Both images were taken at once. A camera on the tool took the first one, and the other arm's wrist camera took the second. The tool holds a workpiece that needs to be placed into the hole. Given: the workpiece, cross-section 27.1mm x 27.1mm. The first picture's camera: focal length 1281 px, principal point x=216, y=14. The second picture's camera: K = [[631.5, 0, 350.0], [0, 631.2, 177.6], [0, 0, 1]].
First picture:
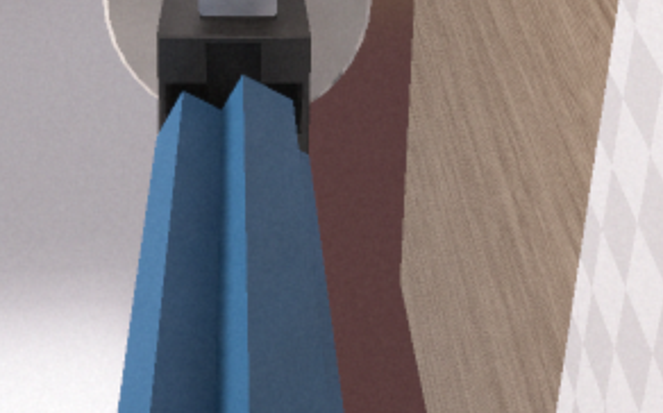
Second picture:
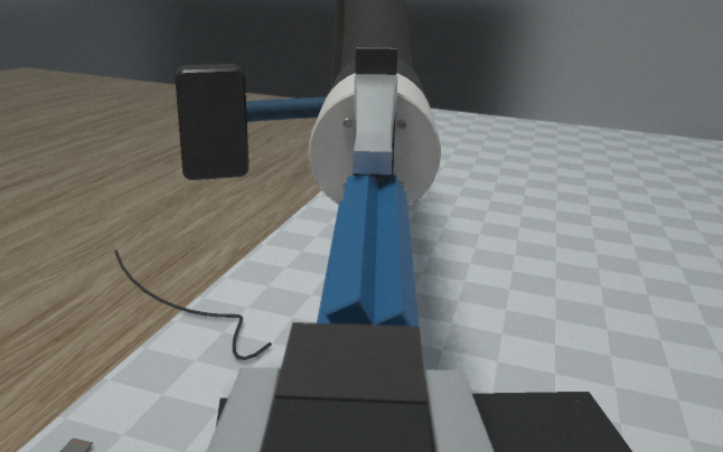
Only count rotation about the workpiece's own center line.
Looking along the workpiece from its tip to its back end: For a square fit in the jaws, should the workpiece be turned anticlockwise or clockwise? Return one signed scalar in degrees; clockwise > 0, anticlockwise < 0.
29
